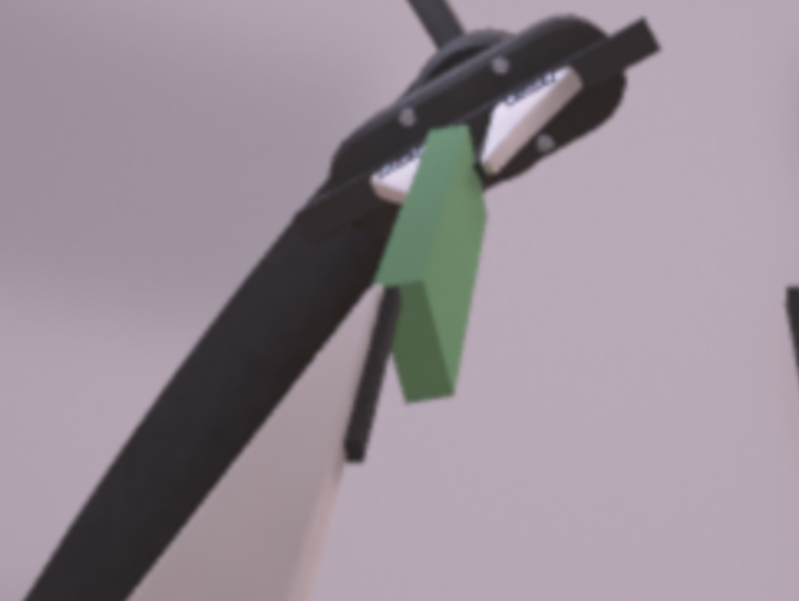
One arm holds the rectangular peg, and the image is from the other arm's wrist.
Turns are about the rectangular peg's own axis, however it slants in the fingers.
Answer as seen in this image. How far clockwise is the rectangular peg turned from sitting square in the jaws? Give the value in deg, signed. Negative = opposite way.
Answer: 18

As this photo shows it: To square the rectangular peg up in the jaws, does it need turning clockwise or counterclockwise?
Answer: counterclockwise
